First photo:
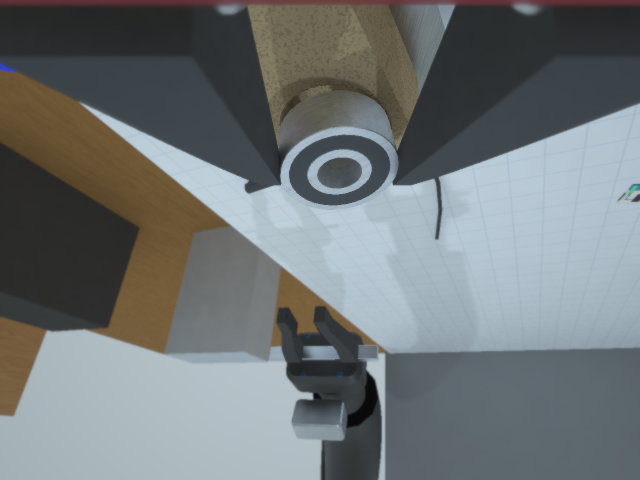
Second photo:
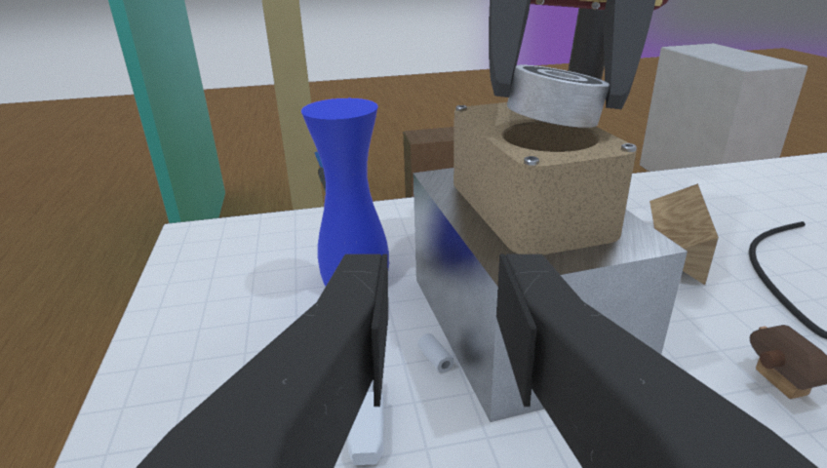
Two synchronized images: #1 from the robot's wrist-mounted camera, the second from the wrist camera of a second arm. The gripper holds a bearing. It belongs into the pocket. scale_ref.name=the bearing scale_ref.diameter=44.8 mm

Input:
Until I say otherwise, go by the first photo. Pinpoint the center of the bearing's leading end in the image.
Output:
(334, 138)

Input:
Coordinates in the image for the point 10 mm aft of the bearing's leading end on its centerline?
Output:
(336, 156)

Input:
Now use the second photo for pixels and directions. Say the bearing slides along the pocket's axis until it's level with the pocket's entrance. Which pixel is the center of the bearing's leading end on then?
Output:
(549, 132)

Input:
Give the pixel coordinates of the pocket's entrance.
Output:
(549, 135)

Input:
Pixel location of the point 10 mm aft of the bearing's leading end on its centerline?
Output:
(557, 93)

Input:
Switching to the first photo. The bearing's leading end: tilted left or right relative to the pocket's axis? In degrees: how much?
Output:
Left, 9°

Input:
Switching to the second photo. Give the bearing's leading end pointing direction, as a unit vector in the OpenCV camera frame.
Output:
[-0.16, 0.89, 0.42]

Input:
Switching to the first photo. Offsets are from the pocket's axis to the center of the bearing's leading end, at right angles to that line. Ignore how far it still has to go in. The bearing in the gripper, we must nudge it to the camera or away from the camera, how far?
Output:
Away from the camera, 4.9 mm.

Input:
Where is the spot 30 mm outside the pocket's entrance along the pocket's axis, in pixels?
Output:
(330, 188)

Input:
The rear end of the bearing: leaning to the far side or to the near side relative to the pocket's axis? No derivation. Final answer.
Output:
Near side

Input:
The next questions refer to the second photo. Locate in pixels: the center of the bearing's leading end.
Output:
(551, 114)

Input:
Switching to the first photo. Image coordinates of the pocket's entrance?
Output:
(335, 129)

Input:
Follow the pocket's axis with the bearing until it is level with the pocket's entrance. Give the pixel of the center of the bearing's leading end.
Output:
(335, 121)
